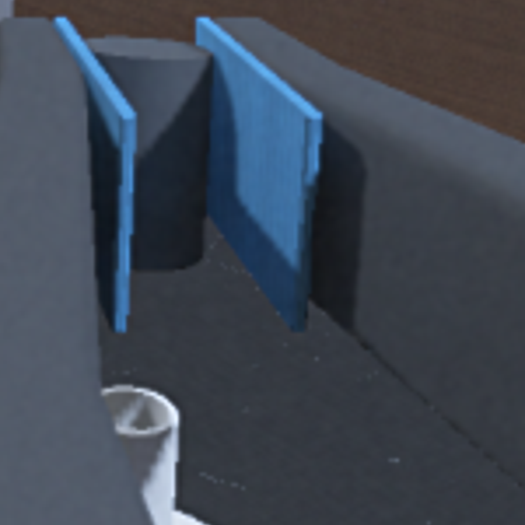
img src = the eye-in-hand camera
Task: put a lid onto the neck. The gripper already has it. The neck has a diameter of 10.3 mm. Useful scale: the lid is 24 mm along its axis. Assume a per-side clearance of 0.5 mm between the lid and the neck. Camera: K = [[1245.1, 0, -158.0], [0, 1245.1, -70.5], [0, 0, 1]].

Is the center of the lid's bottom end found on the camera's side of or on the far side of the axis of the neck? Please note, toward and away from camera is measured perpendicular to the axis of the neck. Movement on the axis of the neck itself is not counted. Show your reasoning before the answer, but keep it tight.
Leading end at (134, 249), neck at (132, 409)
Gap along the axis ≈ 18.1 mm
Pushed straight on, it lands at (128, 392)
Its miss has a component of 15.9 px away from the camera
Scale that way ≈ 4.45 px/mm
Offset = 15.9 / 4.45 = 3.6 mm
=> Far side
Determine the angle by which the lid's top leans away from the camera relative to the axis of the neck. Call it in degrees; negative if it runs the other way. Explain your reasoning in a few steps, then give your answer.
If it were straight, the lid would be seen about 67° from end-on
It's seen about 73° from end-on
Its top leans 73 - 67 = 6° away from the camera, so its leading end points towards the camera
=> 6
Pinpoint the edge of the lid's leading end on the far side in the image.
(135, 230)
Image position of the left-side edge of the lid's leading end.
(66, 242)
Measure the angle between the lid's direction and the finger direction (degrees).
96°
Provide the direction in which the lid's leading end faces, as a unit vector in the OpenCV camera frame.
[-0.03, 1.00, 0.06]
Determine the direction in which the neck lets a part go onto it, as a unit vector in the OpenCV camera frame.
[0.00, 0.99, 0.17]
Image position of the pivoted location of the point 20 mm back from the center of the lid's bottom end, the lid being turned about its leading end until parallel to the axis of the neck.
(141, 84)
